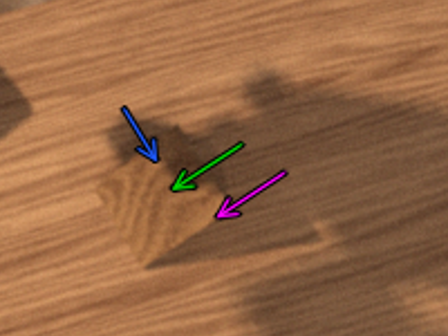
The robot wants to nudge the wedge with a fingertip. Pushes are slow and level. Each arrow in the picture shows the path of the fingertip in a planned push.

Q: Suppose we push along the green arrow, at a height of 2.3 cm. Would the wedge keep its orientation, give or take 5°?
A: Yes
